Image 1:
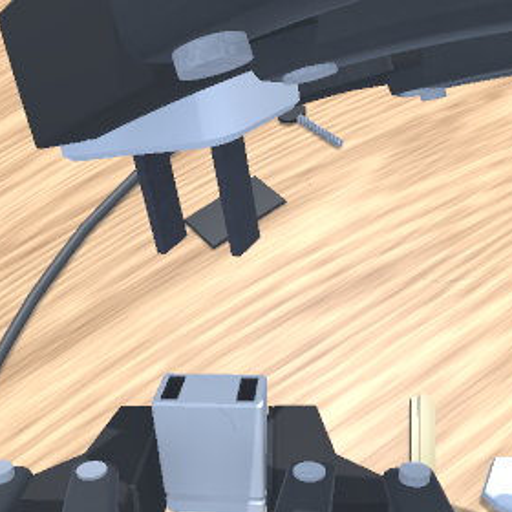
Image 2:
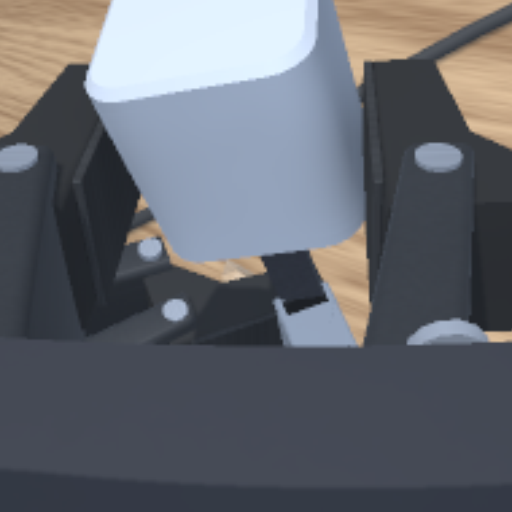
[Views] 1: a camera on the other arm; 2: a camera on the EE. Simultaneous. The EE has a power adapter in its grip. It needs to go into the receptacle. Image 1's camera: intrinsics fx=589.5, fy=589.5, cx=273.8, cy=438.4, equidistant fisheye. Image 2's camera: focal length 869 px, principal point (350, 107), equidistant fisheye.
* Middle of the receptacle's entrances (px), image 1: (210, 388)
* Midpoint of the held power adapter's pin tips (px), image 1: (208, 246)
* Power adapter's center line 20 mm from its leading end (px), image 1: (181, 116)
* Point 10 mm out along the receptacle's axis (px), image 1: (206, 334)
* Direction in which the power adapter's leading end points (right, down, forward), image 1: [0.14, 0.74, 0.66]
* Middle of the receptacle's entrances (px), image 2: (318, 330)
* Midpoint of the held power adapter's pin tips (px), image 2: (303, 260)
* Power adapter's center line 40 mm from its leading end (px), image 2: (223, 56)
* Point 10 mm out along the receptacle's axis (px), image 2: (313, 301)
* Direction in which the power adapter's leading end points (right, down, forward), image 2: [0.20, 0.72, 0.67]
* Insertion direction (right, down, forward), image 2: [0.04, 0.68, 0.73]
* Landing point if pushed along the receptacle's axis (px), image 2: (316, 338)
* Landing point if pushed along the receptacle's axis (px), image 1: (217, 391)
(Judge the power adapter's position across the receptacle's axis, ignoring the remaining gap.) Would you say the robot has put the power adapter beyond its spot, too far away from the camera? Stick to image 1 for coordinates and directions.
No
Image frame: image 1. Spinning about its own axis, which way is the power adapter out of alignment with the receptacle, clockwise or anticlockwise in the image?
It's out clockwise.
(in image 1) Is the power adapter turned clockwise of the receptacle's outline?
Yes.
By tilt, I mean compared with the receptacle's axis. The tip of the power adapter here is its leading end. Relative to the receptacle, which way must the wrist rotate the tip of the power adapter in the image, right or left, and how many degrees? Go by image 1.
Left, 8 degrees
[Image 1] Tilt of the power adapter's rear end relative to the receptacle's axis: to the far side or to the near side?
Near side
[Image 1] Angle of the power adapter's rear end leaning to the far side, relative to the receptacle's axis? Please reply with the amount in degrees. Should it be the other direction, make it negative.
-5
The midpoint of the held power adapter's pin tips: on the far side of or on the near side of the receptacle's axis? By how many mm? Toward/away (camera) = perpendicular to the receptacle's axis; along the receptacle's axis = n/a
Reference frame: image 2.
Near side, 1.6 mm
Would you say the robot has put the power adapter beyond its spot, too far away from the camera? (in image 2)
No
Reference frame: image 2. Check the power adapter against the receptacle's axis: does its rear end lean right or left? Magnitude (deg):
Left, 8°
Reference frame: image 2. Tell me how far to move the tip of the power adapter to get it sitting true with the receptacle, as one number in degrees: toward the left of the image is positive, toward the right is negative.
8°
